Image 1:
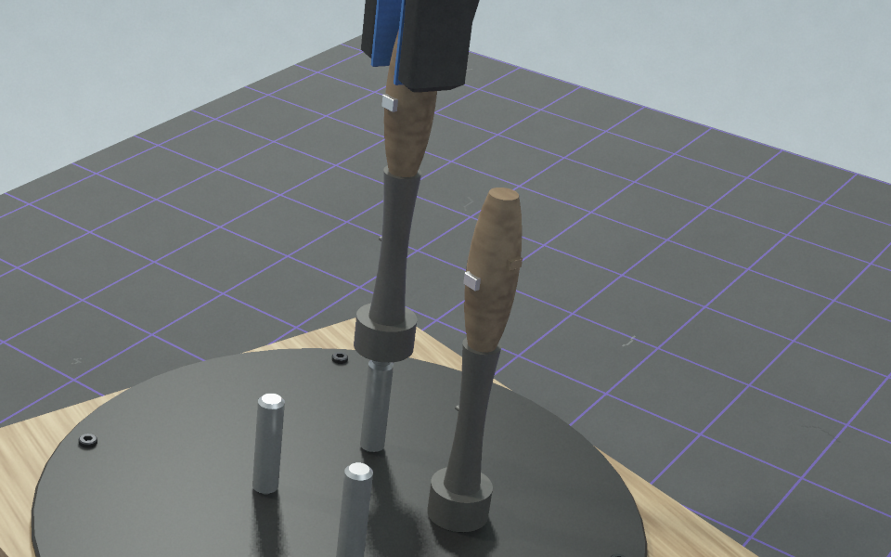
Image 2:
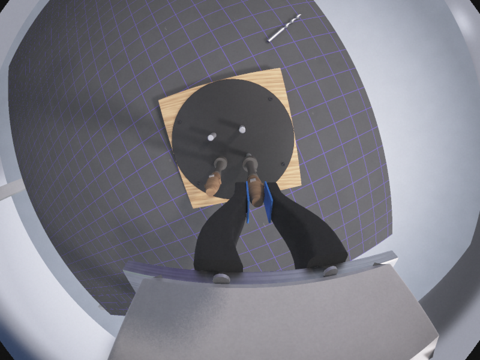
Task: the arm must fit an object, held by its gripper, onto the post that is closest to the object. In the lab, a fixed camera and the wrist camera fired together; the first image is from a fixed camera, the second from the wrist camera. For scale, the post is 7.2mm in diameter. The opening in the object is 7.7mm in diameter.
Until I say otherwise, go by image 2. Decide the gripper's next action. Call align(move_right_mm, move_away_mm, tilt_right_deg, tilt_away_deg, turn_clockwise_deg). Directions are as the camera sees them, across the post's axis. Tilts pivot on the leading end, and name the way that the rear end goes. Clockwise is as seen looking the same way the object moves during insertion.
align(0.2, 0.0, 0, 0, 0)
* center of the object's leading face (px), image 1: (383, 347)
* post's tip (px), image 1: (381, 361)
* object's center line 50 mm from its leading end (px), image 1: (401, 185)
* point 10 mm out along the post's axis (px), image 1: (384, 330)
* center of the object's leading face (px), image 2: (249, 162)
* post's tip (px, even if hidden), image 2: (249, 161)
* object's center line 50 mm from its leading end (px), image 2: (252, 177)
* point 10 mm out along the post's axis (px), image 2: (250, 163)
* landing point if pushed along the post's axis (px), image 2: (249, 161)
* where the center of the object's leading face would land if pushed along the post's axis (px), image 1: (381, 361)
